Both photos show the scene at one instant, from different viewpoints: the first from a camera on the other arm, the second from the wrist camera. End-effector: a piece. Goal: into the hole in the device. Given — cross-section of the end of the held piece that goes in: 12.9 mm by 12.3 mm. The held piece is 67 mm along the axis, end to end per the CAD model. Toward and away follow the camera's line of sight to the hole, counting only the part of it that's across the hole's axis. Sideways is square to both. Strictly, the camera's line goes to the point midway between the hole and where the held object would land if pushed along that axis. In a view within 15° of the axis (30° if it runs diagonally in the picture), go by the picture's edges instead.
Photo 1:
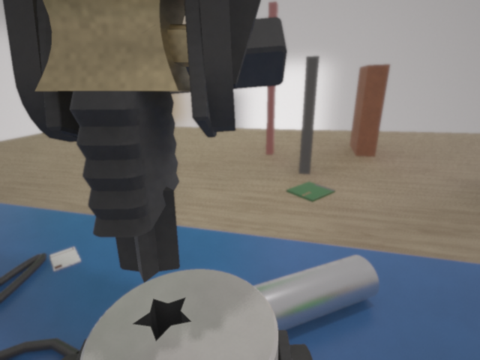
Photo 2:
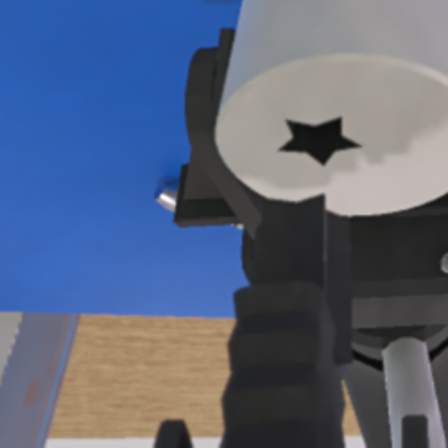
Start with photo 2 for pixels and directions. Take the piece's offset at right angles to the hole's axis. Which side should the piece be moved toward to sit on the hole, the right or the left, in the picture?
right
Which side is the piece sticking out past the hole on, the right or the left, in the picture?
left
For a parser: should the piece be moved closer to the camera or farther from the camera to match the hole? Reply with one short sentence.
It should be moved farther from the camera.
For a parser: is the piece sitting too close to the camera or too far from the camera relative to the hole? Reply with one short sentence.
It is too close to the camera.
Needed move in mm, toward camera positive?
-1.3 mm
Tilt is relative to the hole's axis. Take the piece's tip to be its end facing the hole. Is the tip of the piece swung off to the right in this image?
No.
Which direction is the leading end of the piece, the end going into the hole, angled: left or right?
left
